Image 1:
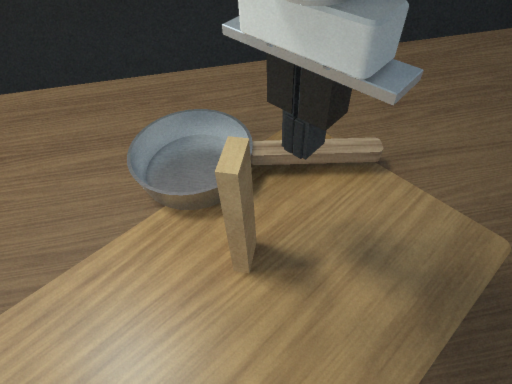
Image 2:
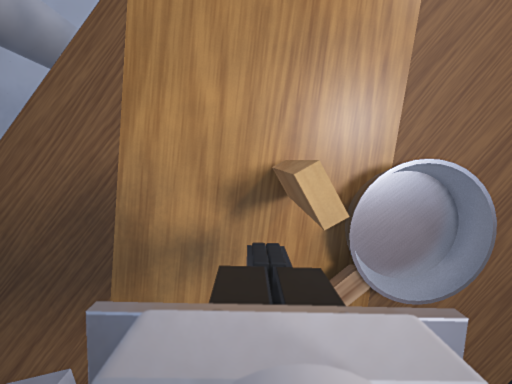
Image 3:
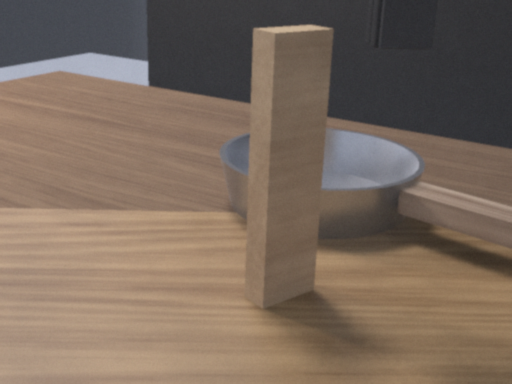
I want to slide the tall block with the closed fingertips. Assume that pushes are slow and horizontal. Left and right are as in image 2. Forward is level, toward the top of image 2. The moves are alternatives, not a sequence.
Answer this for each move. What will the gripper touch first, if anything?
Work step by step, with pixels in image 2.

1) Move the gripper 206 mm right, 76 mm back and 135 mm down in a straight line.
Path of the gripper's tip: (264, 263) to (450, 281)
Height above the table: 123 mm to -12 mm
After 190 mm, a finger hits the pan at (428, 291).
Answer: The pan

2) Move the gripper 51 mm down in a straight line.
Path of the gripper's tip: (264, 263) to (260, 235)
Height above the table: 123 mm to 72 mm
Nothing is in the way.
Answer: Nothing

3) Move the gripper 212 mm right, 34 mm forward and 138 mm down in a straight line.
Path of the gripper's tip: (264, 263) to (463, 178)
Height above the table: 123 mm to -15 mm
After 52 mm, a finger hits the tall block at (323, 229).
Answer: The tall block

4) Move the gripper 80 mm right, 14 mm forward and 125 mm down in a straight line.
Path of the gripper's tip: (264, 263) to (339, 199)
Height above the table: 123 mm to -2 mm
After 69 mm, the body of the gripper hits the tall block at (325, 229).
Answer: The tall block
